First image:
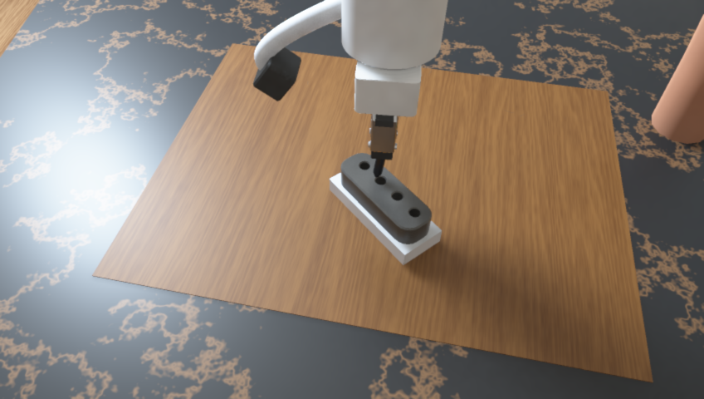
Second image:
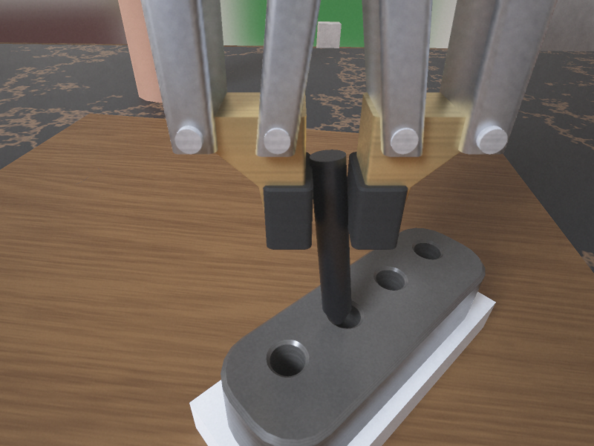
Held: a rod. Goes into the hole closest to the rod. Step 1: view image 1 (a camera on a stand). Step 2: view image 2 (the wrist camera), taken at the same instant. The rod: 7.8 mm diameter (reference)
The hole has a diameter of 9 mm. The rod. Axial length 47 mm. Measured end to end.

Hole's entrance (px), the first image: [380, 180]
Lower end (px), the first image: [376, 176]
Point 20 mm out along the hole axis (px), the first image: [382, 163]
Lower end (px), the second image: [337, 320]
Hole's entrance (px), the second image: [345, 313]
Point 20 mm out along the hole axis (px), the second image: [353, 260]
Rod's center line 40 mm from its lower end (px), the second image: [329, 183]
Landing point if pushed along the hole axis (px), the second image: [337, 324]
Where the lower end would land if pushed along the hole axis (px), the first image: [376, 177]

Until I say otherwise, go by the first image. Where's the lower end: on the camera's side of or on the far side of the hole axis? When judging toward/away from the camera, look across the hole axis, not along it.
Far side

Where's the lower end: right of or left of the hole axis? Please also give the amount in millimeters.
Left, 3.8 mm

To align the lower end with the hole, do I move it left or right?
Right

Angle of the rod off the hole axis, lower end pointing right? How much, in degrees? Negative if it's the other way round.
-7.8

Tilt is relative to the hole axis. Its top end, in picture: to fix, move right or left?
left

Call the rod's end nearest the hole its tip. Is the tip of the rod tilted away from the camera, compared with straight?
No

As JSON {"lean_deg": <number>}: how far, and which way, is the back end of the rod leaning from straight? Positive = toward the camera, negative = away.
{"lean_deg": -7.4}
